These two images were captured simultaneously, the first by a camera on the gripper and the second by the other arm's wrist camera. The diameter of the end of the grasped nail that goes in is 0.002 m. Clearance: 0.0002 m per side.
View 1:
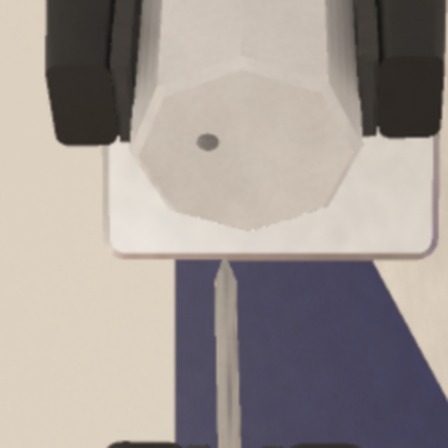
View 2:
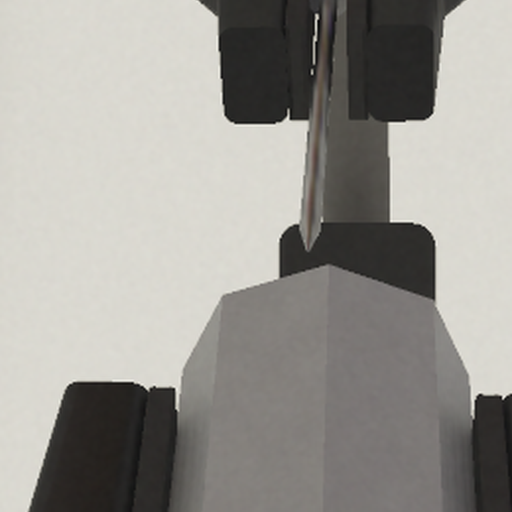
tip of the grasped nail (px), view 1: [224, 258]
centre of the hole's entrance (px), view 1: [207, 142]
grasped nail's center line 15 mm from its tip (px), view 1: [227, 377]
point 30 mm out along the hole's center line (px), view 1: [200, 357]
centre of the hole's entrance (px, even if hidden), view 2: [281, 379]
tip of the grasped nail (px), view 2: [308, 250]
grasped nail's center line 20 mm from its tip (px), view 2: [319, 115]
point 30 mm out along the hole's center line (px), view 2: [292, 167]
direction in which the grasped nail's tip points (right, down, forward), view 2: [-0.04, 0.69, -0.72]
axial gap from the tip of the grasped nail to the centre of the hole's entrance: 15.6 mm
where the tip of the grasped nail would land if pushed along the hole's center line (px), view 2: [303, 367]
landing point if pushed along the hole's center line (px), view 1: [227, 152]
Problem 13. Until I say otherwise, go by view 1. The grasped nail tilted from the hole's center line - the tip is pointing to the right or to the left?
left
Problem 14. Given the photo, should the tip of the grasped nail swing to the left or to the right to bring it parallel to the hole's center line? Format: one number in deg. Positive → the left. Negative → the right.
-2
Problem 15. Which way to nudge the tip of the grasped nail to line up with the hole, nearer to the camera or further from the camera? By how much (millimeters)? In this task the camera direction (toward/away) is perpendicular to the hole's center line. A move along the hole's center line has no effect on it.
1.4 mm nearer
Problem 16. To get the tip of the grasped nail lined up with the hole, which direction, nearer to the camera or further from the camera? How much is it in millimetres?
1.4 mm nearer
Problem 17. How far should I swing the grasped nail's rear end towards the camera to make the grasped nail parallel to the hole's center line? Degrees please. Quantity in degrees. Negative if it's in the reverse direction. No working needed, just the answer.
3
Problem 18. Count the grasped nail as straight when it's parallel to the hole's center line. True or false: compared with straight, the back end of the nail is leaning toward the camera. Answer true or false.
false
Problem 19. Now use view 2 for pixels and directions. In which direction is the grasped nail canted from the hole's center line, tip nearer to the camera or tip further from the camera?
further
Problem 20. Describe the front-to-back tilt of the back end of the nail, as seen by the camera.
Leaning toward the camera
